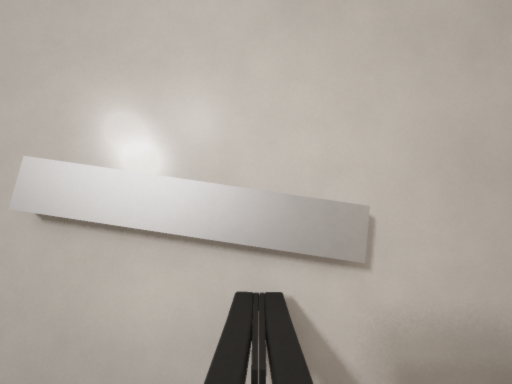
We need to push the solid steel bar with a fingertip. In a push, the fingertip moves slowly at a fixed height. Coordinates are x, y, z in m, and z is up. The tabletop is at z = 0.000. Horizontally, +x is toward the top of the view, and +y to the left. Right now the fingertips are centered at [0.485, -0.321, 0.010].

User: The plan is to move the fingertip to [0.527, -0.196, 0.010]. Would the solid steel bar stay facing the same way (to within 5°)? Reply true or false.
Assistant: true

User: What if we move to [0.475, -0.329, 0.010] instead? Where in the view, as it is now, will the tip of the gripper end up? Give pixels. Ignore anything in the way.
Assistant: [276, 322]

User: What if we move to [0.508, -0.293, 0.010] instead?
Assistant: [199, 248]

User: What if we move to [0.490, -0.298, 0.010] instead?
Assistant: [208, 288]
